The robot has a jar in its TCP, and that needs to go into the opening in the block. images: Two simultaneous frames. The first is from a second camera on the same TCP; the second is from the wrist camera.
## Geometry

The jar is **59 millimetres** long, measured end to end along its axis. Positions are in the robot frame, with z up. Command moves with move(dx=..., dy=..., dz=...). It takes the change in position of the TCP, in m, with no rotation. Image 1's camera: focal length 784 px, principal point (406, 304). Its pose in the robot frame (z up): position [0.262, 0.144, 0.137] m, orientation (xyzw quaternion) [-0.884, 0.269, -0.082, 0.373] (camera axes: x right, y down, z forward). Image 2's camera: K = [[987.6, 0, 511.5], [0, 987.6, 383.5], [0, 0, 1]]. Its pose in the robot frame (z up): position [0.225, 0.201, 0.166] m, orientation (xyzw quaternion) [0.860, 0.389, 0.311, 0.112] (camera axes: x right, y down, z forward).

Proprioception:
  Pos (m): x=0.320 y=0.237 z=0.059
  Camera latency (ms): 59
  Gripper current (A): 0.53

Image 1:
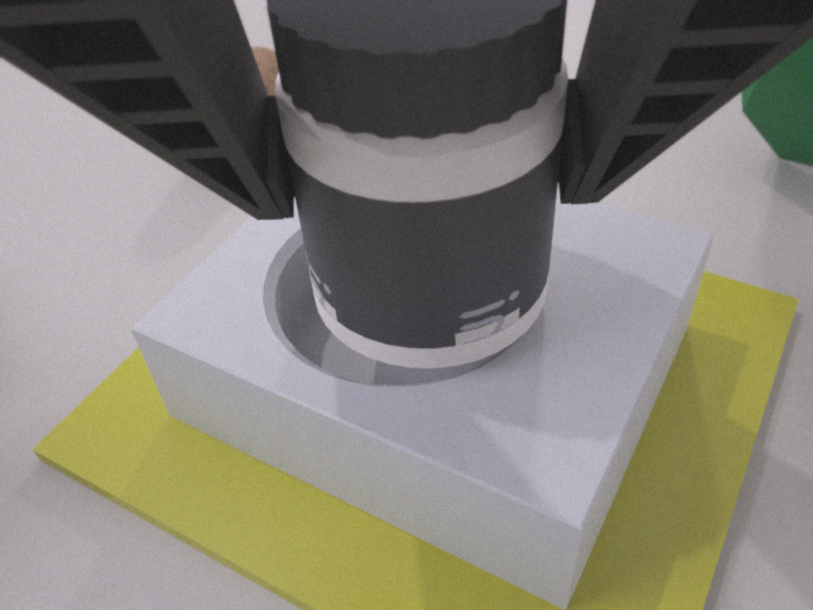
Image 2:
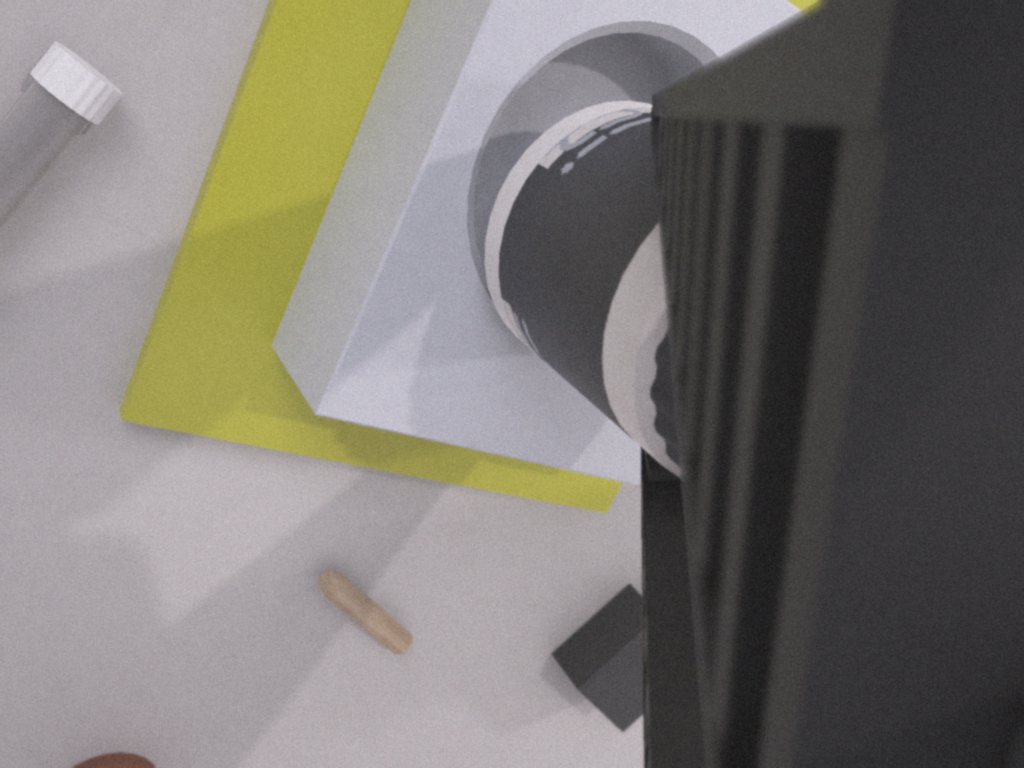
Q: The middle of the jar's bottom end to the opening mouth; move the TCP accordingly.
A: move(dx=-0.002, dy=0.006, dz=-0.001)

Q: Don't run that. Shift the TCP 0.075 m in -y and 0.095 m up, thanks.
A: move(dx=0.000, dy=-0.075, dz=0.095)

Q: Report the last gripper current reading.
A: 0.53 A
